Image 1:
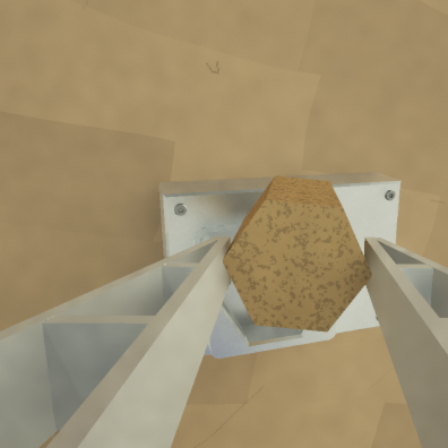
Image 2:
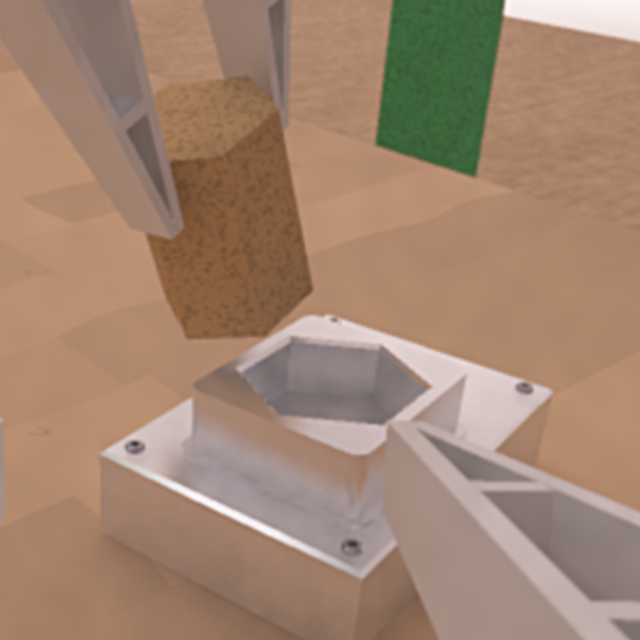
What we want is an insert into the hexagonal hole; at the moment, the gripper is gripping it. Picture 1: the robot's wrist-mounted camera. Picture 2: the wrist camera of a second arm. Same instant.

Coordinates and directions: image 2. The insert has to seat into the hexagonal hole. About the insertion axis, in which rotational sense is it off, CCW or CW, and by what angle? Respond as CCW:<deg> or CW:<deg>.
CW:6

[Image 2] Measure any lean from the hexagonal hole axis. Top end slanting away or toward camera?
toward

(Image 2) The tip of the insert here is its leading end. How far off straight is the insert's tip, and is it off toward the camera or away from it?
15°, away from the camera

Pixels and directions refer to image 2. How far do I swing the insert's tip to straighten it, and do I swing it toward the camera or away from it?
15°, toward the camera

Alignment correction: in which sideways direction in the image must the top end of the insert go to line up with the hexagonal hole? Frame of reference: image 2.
Right

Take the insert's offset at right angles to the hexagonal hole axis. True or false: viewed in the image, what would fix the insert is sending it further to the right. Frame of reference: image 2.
True

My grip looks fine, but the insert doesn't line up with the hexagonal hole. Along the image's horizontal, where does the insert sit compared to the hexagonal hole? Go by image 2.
To the left of it.

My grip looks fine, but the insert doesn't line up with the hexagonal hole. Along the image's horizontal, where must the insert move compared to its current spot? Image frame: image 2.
To the right of it.

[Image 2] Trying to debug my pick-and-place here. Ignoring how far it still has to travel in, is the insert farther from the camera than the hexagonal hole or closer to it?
Farther

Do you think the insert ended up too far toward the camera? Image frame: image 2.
No

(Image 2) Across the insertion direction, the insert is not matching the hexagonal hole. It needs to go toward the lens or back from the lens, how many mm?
Toward the lens, 19 mm.
